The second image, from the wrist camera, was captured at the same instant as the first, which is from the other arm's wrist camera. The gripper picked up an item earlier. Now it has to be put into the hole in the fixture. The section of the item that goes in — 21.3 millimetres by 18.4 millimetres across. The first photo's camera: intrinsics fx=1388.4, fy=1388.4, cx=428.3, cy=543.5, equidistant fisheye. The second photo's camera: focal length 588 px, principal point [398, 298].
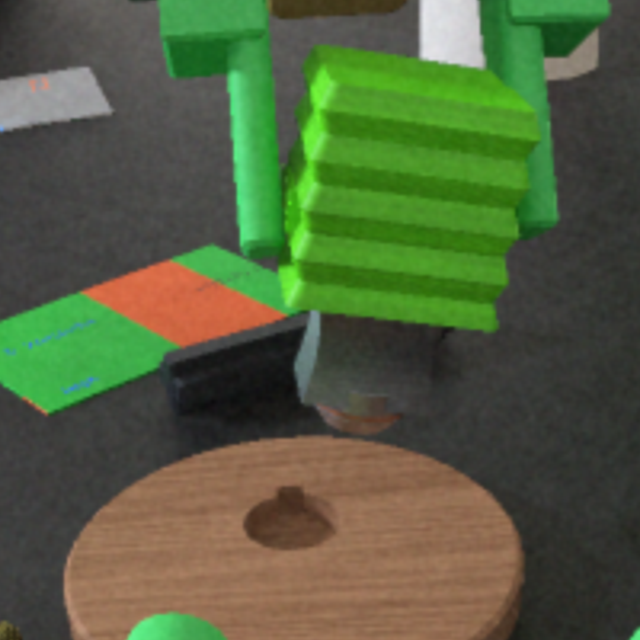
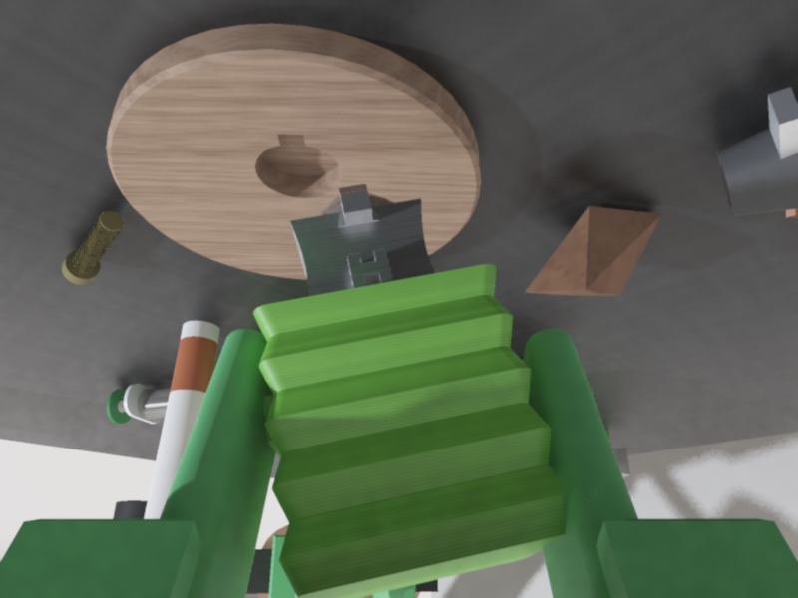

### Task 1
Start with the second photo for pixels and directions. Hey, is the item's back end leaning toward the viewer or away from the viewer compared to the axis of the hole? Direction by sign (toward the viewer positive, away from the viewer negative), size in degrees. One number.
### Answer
5
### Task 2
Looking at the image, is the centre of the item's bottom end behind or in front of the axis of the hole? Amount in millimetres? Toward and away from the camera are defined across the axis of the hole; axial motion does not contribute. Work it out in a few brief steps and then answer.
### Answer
The second photo: tip at [353, 211], hole at [298, 172]
The first photo: tip at [355, 420], hole at [293, 521]
Let g be the gap along the axis, d the offset away from the second photo's camera, and s the offset to the right in the second photo
s ≈ 11.8 mm
In the second photo it looks 6.1 mm out along the axis: 0.79 g + 0.61 d - 0.03 s = 6.1
In the first photo it looks 18.0 mm out along the axis: 0.83 g - 0.55 d - 0.07 s = 18.0
Solving: g = 16.0 mm, d = -10.1 mm
=> in front, 10.1 mm
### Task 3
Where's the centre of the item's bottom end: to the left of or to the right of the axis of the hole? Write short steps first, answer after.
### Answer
Tip at [353, 211], hole at [298, 172]
Gap along the axis ≈ 15.9 mm
Pushed straight in, it lands at [356, 148]
Its miss has a component of 55.7 px to the right
Scale that way ≈ 4.72 px/mm
Offset = 55.7 / 4.72 = 11.8 mm
=> right
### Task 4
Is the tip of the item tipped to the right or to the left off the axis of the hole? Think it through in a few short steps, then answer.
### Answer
Tip at [353, 211]
50 mm back along its center line: [408, 464]
If it were straight, that would be at [343, 474]
The difference has a component of 61.8 px to the right
At about 6.33 px/mm, that's 61.8 / 6.33 = 9.8 mm
Its back end leans asin(9.8 / 50) = 11° that way, so its tip points to the left
=> left
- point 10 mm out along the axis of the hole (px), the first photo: [289, 475]
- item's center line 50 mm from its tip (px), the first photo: [403, 163]
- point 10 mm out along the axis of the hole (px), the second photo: [295, 210]
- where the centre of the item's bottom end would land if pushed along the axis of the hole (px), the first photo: [358, 491]
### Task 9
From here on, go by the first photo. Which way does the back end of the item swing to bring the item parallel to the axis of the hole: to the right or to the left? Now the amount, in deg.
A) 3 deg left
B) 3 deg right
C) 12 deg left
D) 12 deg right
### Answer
C
